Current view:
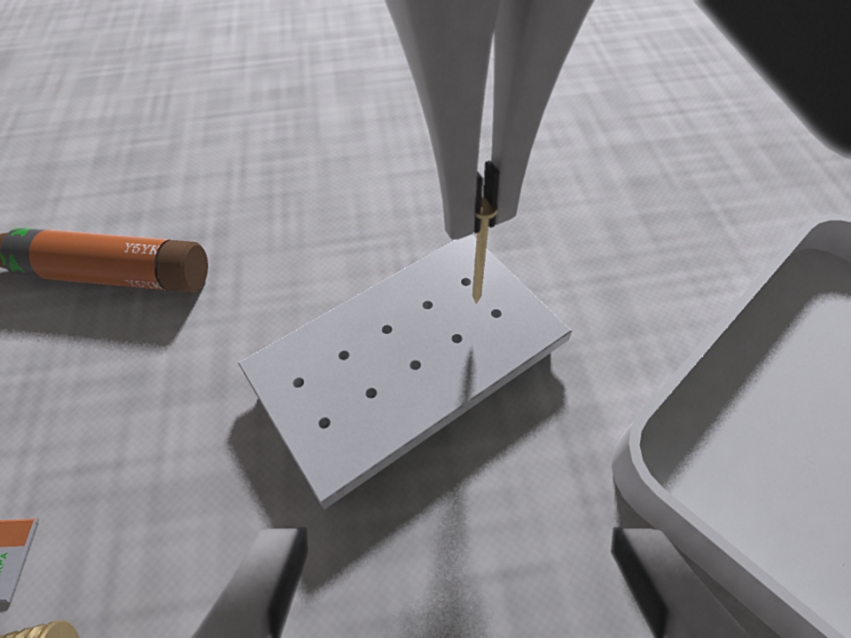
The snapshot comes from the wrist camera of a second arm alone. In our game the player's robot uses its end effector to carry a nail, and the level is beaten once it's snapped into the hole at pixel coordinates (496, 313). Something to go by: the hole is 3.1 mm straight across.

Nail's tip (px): [476, 303]
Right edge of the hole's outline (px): [501, 314]
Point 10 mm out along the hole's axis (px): [499, 293]
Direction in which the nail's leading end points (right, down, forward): [0.03, 0.55, 0.84]

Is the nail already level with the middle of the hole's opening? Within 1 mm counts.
No
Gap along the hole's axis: 7 mm
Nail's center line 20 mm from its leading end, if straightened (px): [480, 257]
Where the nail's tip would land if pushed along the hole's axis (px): [474, 317]

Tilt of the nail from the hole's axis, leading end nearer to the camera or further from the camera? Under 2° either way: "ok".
ok

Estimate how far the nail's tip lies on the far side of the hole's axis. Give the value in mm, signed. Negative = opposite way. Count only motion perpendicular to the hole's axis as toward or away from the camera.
-2

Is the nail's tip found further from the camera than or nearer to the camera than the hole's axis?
Nearer
